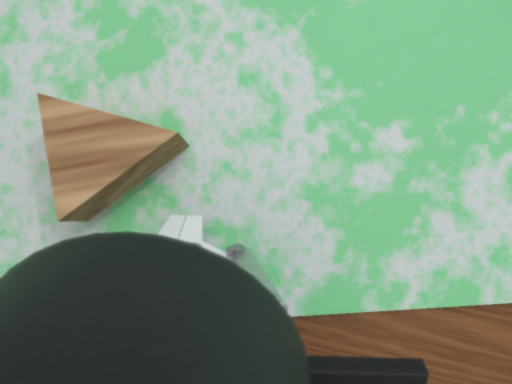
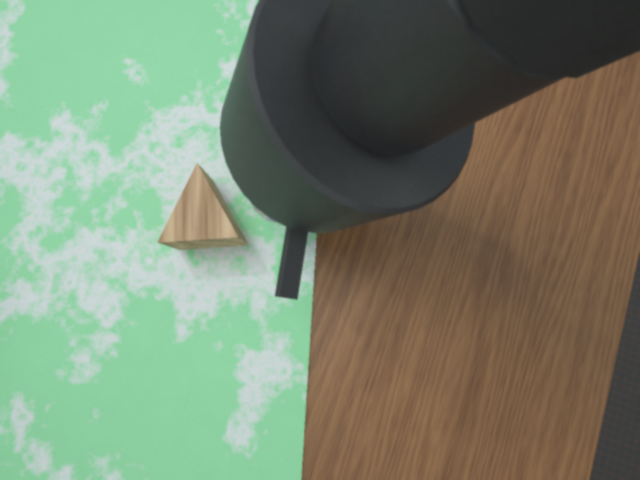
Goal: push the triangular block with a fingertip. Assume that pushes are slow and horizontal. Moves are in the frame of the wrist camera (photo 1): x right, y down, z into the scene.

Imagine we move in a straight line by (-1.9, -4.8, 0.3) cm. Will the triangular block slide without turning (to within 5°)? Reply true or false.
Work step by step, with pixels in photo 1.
The push goes from (186, 239) to (137, 112).
In photo 1, it goes mostly up.
The center of mass is at (104, 154). Projected to the push's height, it's at (112, 157).
The push's line passes right of the center of mass.
Pushing up, right of the center of mass, turns it counterclockwise.
Answer: false
